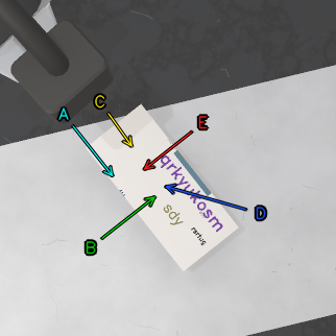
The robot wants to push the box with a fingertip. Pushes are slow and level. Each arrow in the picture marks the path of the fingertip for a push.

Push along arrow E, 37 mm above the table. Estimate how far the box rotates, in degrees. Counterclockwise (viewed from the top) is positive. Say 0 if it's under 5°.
28
